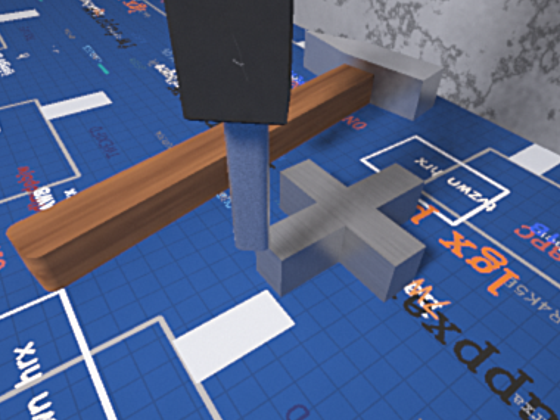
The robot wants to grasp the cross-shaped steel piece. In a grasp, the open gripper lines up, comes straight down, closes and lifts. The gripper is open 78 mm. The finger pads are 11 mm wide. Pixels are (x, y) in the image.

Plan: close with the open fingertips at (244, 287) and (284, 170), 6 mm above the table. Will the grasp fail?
Yes
